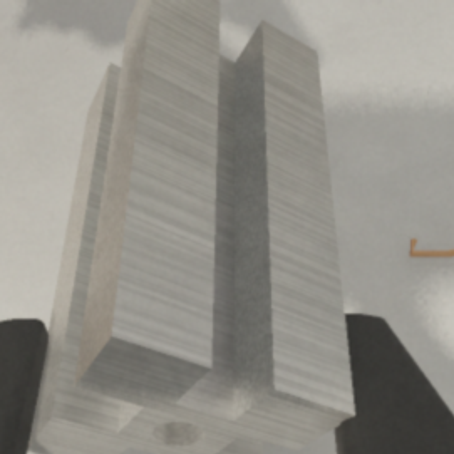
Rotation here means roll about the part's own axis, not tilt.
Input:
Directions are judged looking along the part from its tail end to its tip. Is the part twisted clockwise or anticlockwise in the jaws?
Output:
clockwise

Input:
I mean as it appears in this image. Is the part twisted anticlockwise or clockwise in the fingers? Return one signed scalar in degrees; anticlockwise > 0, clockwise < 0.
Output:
-32

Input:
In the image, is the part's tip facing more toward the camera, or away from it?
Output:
away

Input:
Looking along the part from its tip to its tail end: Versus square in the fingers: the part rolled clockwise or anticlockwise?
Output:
anticlockwise

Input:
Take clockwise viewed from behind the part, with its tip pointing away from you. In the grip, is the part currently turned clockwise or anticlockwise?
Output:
clockwise
